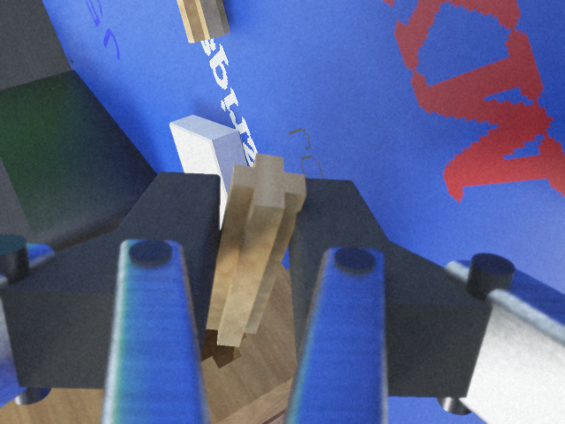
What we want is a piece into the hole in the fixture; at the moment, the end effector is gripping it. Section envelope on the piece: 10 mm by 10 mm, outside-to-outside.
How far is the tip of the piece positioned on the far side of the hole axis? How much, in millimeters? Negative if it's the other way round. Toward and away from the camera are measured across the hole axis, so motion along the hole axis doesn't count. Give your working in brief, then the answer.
Tip at (229, 321), hole at (217, 339)
Gap along the axis ≈ 13.3 mm
Pushed straight in, it lands at (227, 346)
Its miss has a component of 7.1 px toward the camera
Scale that way ≈ 4.66 px/mm
Offset = 7.1 / 4.66 = 1.5 mm
Answer: -1.5
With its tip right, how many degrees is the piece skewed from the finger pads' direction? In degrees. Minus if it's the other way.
-9
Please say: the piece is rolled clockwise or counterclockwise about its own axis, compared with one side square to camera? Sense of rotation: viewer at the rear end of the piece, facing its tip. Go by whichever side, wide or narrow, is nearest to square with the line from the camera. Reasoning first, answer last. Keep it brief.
Across its tip, its midline runs from (202, 318) to (255, 324)
Square to the camera, that would run from (203, 314) to (255, 328)
So it's rolled about 11° counterclockwise
Answer: Counterclockwise
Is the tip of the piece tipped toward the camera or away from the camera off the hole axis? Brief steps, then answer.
If it were straight, the piece would be seen about 23° from end-on
It's seen about 31° from end-on
Its rear end leans 31 - 23 = 8° away from the camera, so its tip points toward the camera
Answer: Toward
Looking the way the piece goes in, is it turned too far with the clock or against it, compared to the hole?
With it
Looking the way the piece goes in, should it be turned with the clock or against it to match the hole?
Against it
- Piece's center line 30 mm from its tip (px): (259, 216)
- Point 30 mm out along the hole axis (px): (220, 271)
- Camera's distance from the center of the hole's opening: 11.5 cm
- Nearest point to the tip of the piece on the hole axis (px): (218, 313)
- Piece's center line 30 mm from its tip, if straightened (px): (237, 238)
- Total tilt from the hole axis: 10 deg
